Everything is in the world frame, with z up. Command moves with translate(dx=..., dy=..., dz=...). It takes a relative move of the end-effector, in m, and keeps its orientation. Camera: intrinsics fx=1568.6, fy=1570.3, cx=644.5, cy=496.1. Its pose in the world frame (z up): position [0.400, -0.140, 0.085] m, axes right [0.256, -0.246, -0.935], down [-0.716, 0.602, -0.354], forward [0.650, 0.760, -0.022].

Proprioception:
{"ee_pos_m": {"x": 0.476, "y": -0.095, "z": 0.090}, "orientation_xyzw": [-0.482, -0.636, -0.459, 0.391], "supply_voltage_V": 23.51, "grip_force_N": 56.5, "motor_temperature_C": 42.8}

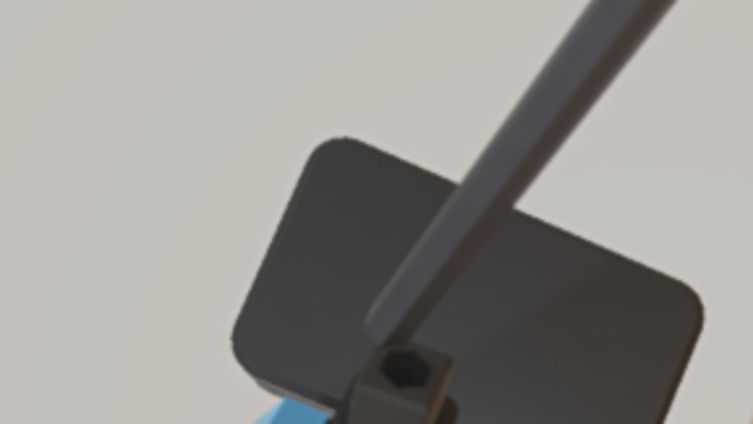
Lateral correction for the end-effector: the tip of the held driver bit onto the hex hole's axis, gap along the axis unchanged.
translate(dx=0.000, dy=0.000, dz=-0.002)
